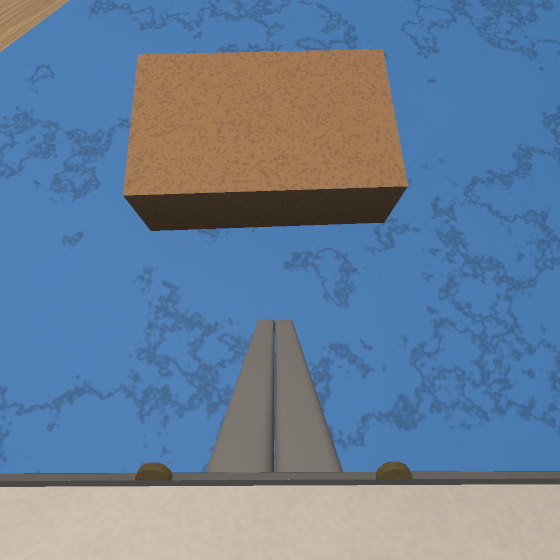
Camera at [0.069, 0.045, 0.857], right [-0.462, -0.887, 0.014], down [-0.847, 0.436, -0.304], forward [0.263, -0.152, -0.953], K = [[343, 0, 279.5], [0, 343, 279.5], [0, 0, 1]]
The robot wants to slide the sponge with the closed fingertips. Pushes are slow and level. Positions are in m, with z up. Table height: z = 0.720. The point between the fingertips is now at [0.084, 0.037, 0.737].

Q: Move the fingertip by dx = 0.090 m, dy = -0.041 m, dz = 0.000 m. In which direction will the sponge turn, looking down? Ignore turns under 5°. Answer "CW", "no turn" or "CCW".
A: no turn
